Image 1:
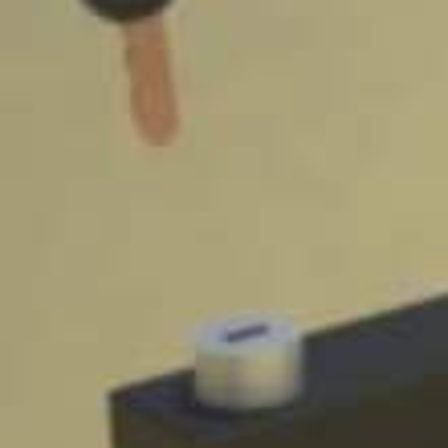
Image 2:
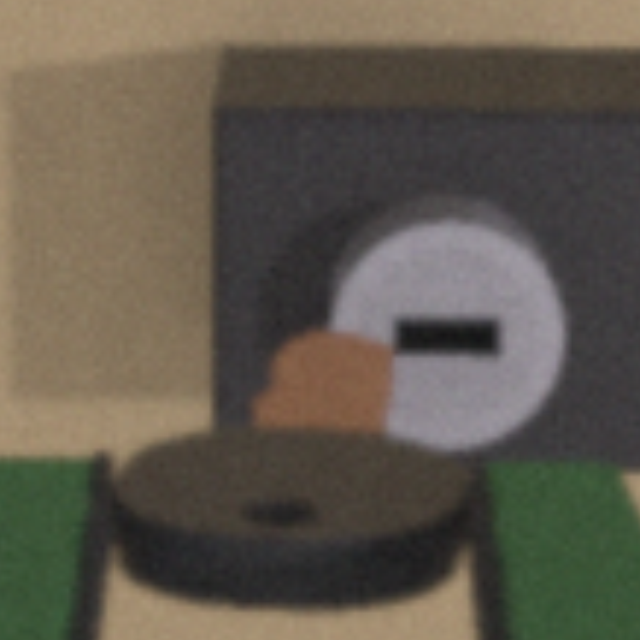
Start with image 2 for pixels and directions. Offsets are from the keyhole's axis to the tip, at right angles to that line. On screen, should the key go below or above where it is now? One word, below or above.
below

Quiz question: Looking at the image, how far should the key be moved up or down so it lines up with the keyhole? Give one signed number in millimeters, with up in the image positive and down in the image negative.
-8 mm

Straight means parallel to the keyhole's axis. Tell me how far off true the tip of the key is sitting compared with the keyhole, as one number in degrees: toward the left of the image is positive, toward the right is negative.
-5°

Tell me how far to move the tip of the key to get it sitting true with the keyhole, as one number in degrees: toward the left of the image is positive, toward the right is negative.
5°

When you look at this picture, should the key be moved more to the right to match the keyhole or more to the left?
right
